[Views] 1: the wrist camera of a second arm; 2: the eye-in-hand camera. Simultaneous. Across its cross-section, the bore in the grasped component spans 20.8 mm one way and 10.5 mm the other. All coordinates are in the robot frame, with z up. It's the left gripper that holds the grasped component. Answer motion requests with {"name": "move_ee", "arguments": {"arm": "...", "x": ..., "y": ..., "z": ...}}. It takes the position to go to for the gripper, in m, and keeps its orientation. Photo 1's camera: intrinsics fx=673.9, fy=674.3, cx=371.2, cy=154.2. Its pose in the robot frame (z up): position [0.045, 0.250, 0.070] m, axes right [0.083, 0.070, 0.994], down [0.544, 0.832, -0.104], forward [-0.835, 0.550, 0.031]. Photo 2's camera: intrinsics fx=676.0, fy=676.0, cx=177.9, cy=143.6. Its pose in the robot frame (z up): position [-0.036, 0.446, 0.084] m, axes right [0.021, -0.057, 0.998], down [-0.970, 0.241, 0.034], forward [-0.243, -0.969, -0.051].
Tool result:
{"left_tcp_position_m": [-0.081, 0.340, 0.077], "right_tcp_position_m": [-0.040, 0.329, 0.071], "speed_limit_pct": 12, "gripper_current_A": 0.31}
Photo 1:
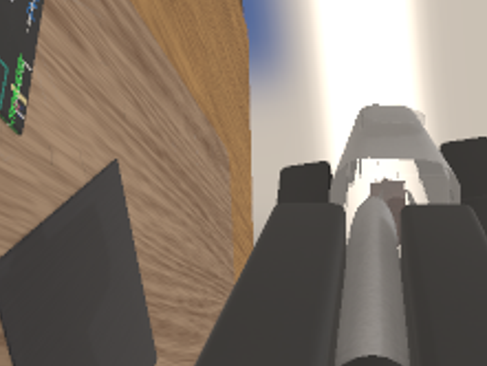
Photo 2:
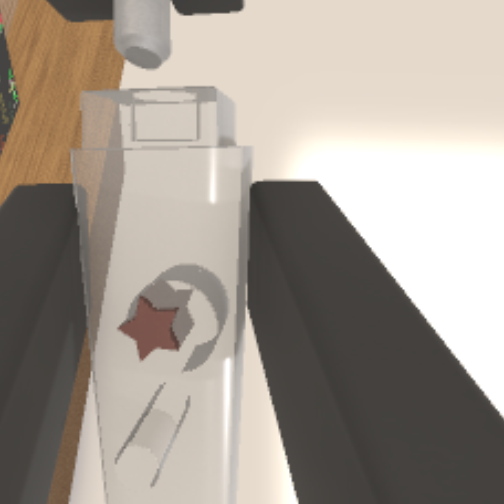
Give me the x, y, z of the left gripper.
[-0.081, 0.340, 0.077]
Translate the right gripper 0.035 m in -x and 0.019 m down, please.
{"name": "move_ee", "arguments": {"arm": "right", "x": -0.075, "y": 0.329, "z": 0.052}}
